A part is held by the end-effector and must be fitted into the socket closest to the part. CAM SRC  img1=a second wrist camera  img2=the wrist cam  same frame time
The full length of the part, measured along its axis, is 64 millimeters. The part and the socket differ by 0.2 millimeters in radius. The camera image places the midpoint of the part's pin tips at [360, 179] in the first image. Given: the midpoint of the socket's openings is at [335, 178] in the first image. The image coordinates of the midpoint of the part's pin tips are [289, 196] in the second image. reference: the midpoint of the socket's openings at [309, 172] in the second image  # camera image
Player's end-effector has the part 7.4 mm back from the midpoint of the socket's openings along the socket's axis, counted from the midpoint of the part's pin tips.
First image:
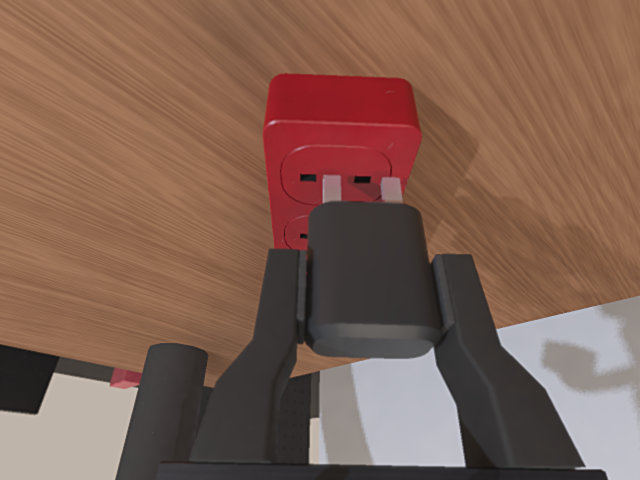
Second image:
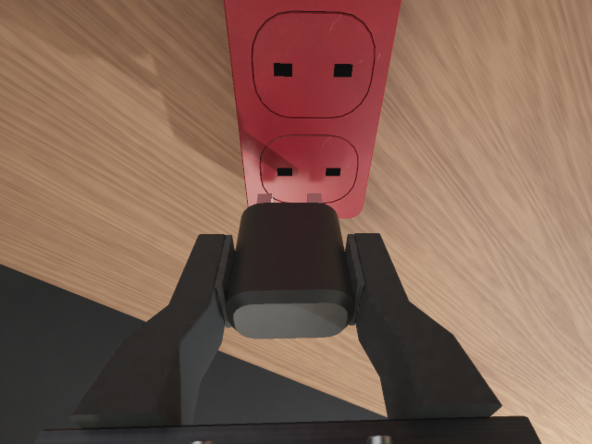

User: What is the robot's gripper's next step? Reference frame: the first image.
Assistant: Move the part 9.9 mm to the left and 7.0 mm further from the camera. Then push it straight in.
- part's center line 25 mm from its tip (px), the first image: [364, 233]
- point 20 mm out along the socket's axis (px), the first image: [335, 218]
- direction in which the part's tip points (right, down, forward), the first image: [0.02, -0.84, 0.55]
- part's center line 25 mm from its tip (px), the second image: [290, 233]
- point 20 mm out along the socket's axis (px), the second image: [311, 197]
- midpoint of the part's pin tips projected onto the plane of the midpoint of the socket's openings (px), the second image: [289, 187]
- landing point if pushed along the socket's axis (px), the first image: [359, 165]
